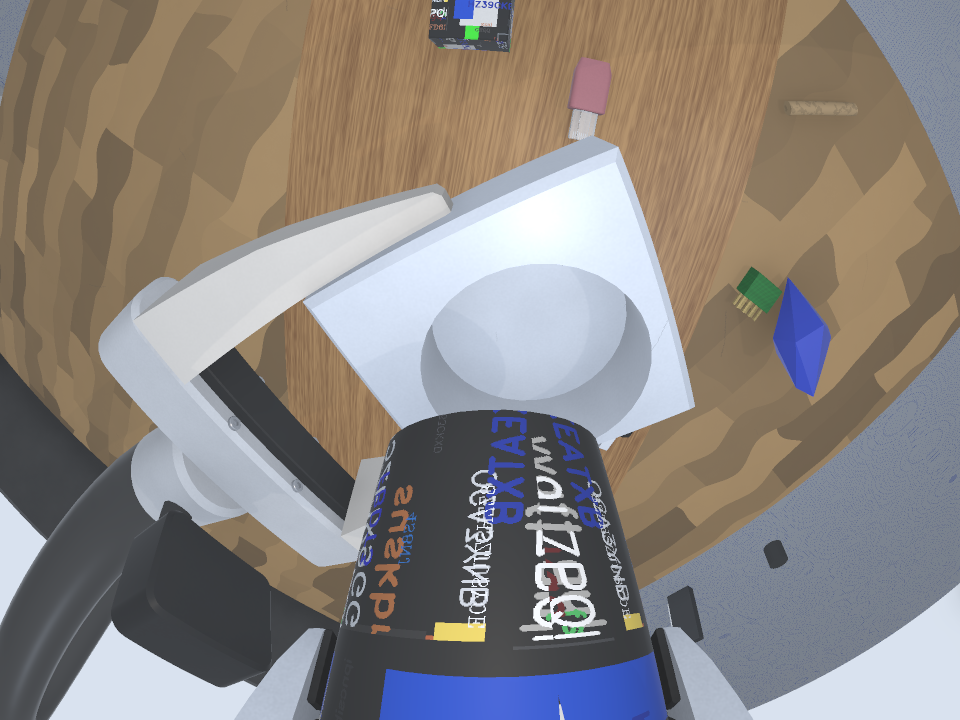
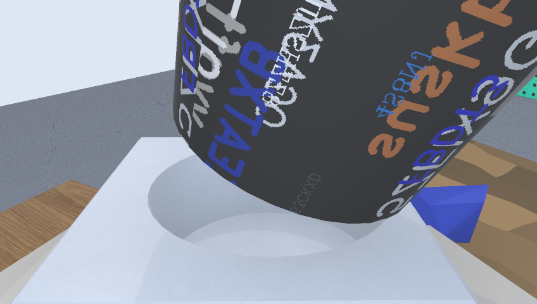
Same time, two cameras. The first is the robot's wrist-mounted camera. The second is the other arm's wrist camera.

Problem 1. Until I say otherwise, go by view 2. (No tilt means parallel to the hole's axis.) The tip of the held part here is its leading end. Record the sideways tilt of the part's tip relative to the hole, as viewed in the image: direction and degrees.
Left, 19.8°
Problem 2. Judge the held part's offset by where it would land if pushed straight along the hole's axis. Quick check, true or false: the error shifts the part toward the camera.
True
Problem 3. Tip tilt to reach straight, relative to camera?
8.4° toward the camera.
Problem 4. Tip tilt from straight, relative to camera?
8.4° away from the camera.
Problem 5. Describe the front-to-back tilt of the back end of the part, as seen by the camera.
Leaning toward the camera
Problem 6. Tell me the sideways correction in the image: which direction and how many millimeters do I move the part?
Left, 6 mm
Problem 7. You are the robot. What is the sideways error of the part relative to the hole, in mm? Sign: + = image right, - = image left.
+6 mm
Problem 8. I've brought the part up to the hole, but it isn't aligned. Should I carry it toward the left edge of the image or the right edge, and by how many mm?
The left edge, 6 mm
